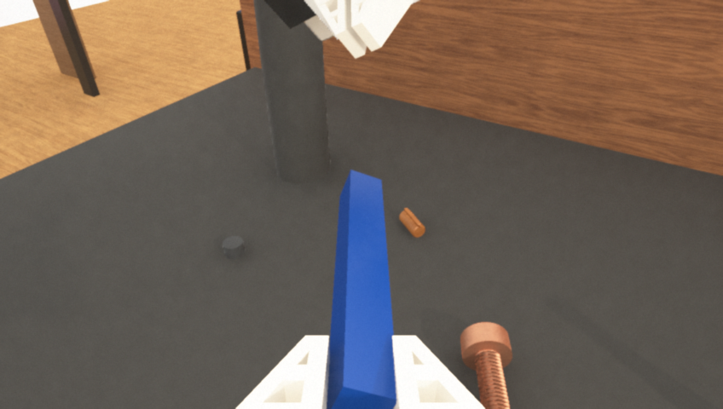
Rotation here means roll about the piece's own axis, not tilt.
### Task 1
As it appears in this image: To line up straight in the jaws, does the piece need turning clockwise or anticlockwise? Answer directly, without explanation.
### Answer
Anticlockwise

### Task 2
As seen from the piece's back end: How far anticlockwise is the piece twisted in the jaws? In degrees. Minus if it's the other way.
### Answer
-21

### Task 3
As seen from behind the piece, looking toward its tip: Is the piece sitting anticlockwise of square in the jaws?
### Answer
No
